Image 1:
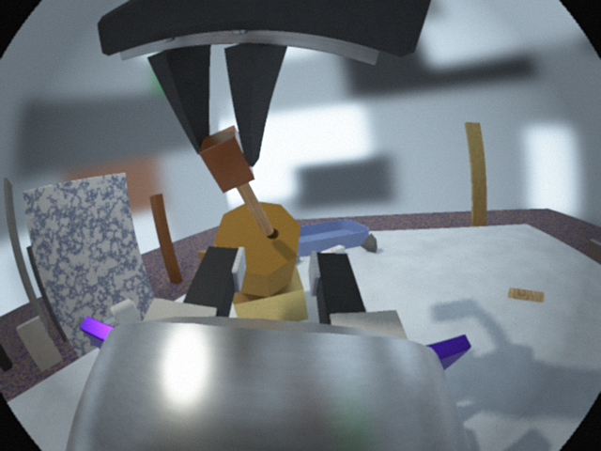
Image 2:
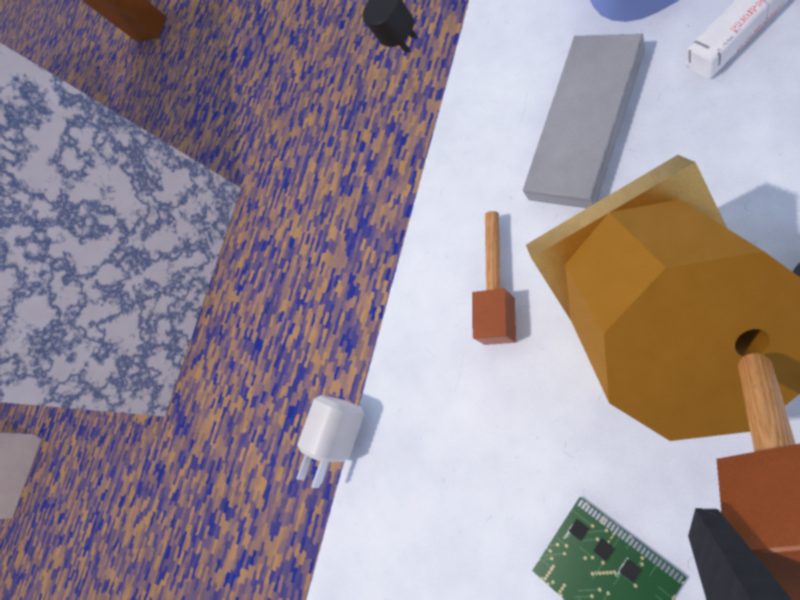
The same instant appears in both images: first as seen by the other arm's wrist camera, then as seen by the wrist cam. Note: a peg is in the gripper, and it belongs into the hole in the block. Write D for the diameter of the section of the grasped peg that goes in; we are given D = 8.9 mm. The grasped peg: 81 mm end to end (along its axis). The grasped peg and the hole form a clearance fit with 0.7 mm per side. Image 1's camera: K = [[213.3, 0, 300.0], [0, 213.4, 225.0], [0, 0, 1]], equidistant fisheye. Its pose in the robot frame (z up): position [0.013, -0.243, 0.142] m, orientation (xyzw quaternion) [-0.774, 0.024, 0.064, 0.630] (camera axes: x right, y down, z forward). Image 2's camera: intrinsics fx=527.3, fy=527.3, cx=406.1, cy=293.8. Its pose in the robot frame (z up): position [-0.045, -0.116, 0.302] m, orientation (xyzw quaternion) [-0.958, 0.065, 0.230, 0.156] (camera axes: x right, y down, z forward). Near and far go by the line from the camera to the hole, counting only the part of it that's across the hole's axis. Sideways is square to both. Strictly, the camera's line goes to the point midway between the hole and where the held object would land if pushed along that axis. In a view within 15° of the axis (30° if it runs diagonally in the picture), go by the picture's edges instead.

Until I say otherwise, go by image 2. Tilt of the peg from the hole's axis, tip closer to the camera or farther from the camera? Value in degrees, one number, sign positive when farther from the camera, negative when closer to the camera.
15
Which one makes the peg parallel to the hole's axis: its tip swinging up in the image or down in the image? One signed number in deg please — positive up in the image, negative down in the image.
-14
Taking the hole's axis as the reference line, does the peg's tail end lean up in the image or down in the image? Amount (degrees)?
14° down
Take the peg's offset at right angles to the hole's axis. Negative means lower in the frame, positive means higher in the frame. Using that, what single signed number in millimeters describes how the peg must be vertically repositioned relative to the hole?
+4.2 mm
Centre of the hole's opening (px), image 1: (272, 233)
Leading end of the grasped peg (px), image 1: (268, 231)
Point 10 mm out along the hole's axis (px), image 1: (272, 226)
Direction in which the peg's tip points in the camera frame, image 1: [0.23, 0.62, 0.75]
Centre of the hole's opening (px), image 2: (752, 343)
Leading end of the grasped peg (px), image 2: (755, 366)
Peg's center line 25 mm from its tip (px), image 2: (766, 413)
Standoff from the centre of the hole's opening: 7.8 mm
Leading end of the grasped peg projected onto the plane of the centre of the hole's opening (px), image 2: (742, 353)
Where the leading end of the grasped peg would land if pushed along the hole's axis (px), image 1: (268, 236)
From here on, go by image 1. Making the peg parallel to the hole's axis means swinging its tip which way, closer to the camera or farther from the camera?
Farther
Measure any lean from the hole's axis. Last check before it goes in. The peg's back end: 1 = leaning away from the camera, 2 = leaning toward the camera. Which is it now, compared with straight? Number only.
1
